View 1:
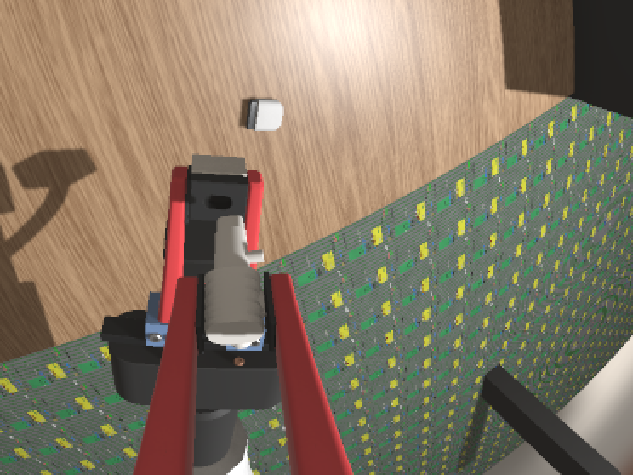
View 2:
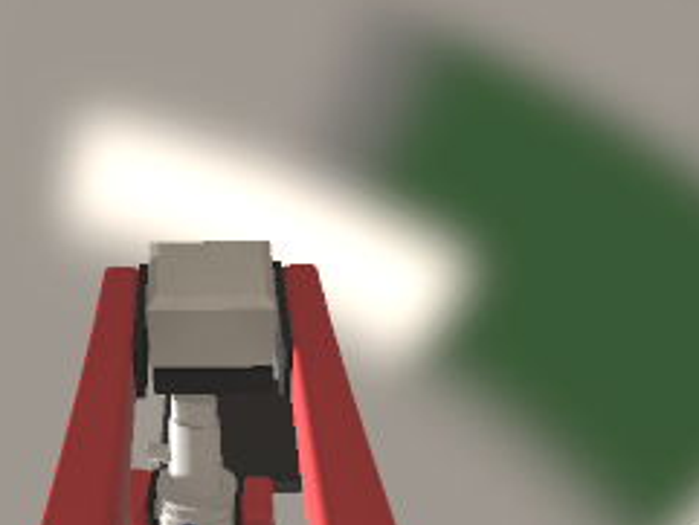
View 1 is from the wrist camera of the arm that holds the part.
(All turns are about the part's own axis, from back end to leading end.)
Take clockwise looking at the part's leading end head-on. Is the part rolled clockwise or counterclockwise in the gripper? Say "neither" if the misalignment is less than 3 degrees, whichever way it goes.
clockwise
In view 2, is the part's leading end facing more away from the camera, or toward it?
toward
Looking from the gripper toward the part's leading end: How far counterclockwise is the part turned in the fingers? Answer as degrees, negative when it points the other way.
6.9
